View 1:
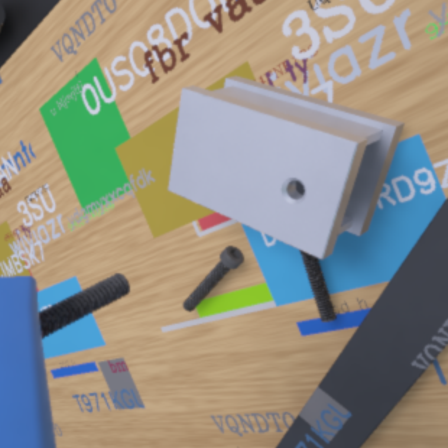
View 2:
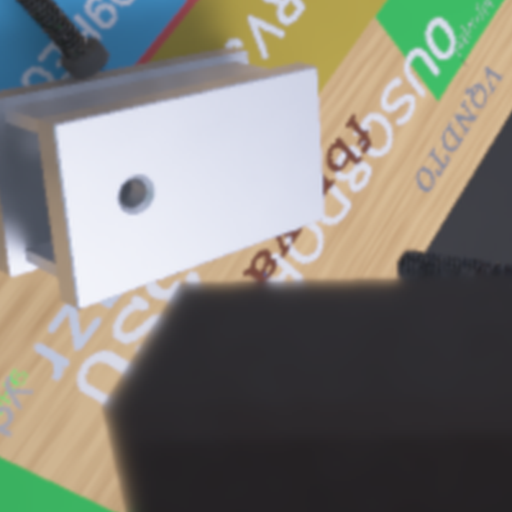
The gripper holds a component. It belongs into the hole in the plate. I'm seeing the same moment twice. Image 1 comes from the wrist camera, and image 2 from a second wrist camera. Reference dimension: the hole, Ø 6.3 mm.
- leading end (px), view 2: (406, 266)
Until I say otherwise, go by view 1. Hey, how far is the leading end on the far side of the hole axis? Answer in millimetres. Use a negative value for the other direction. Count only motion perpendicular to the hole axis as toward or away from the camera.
3.8
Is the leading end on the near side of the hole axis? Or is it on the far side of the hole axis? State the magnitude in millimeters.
3.8 mm to the far side
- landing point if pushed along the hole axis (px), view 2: (138, 172)
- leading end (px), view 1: (122, 283)
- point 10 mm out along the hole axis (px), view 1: (276, 199)
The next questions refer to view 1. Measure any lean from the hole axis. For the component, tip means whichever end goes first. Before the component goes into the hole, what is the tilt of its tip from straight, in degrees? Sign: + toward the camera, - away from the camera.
+7.7°
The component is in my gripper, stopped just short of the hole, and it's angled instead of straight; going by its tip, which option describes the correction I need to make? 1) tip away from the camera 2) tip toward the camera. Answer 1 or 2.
1
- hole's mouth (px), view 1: (293, 191)
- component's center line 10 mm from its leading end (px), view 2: (456, 274)
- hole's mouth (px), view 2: (136, 194)
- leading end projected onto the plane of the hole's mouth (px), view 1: (287, 202)
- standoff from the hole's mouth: 74.9 mm
